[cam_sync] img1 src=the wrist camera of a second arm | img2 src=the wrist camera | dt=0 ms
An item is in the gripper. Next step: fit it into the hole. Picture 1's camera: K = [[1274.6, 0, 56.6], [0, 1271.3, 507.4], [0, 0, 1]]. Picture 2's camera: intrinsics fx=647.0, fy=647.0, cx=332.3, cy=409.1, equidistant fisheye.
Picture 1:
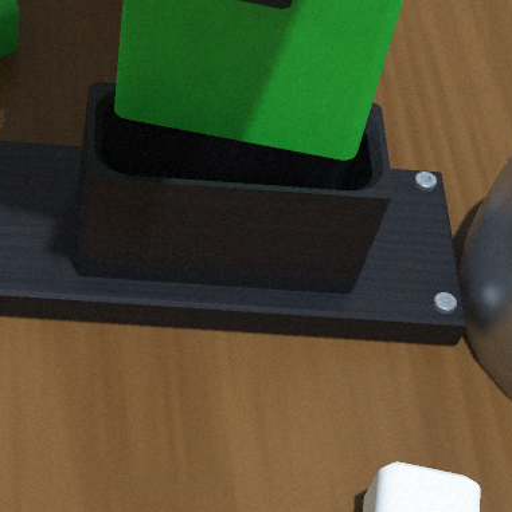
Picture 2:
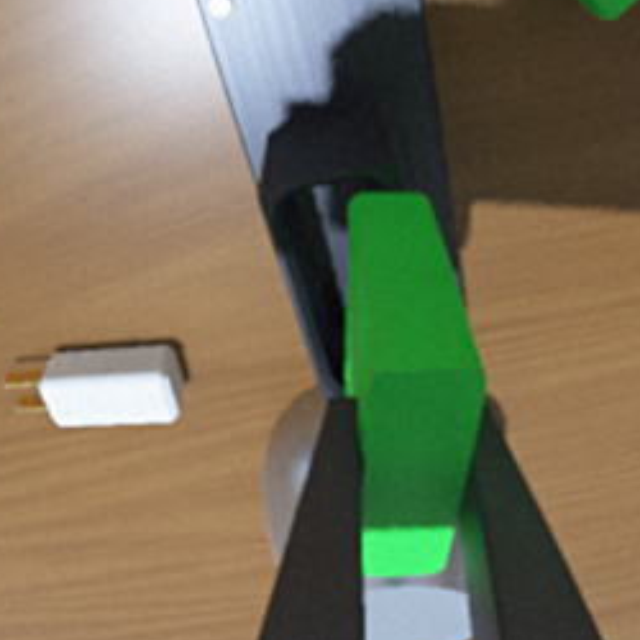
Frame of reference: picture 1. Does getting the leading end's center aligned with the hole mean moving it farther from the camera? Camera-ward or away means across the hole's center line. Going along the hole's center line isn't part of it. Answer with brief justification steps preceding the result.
Picture 1: leading end at (238, 113), hole at (238, 138)
Picture 2: leading end at (384, 299), hole at (356, 300)
Let g be the gap along the axis, d the offset away from picture 1's camera, and s the offset to the right in picture 1
s ≈ -1.4 mm
In picture 1 it looks 5.5 mm out along the axis: 0.74 g + 0.67 d = 5.5
In picture 2 it looks 6.7 mm across the axis (right is positive): 1.0 d - 0.09 s = 6.7
Solving: g = 1.5 mm, d = 6.6 mm
Final answer: No

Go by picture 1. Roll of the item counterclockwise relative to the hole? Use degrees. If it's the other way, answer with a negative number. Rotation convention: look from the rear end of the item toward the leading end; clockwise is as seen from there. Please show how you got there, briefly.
Across its leading end, its midline runs from (119, 90) to (360, 136)
Matched to the hole, that would run from (116, 108) to (360, 118)
So it's rolled about 12° clockwise
Final answer: -12

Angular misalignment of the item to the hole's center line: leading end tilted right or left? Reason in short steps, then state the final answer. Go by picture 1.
Leading end at (238, 113)
20 mm back along its center line: (252, 41)
If it were straight, that would be at (256, 42)
The difference has a component of 4.1 px left
At about 4.63 px/mm, that's 4.1 / 4.63 = 0.9 mm
Its rear end leans asin(0.9 / 20) = 3° that way, so its leading end points right
Final answer: Right

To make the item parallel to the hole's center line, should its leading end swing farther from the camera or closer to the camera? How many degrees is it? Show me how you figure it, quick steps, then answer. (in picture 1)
If it were straight, the item would be seen about 49° from end-on
It's seen about 49° from end-on
Its rear end leans 49 - 49 = 0°
Final answer: 0°
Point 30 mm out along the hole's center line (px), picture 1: (265, 30)
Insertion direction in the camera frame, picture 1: [-0.07, 0.50, 0.86]
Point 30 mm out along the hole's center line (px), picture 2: (363, 388)
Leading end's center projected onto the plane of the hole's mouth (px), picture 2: (383, 296)
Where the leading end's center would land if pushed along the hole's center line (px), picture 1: (237, 118)

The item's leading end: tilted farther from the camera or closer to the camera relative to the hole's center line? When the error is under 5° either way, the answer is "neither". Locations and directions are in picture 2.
neither

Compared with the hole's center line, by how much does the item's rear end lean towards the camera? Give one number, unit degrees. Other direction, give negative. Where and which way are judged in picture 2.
2
